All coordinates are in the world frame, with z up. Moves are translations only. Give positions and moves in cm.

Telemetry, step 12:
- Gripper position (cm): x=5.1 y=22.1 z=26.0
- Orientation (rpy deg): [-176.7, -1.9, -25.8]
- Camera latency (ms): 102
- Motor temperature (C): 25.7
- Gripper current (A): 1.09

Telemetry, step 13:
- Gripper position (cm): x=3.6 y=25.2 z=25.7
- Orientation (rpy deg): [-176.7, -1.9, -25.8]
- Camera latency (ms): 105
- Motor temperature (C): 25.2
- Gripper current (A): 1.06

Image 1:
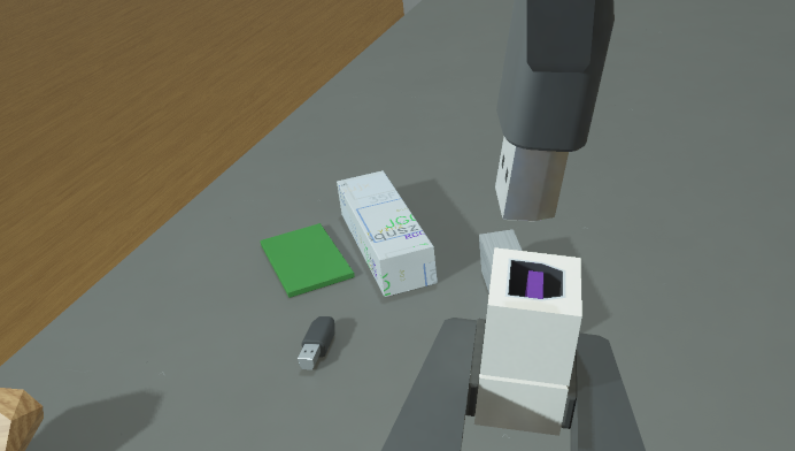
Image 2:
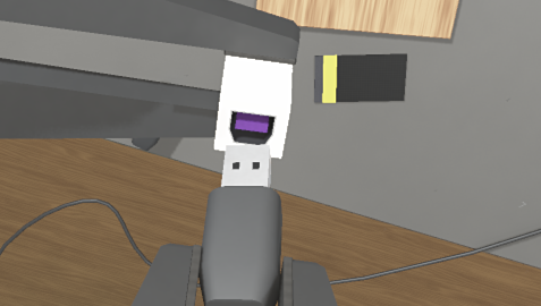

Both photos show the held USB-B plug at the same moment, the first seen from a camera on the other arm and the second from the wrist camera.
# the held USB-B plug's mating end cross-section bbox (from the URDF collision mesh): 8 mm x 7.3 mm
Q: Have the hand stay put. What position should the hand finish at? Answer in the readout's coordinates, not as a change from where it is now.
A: x=3.6 y=25.2 z=25.7
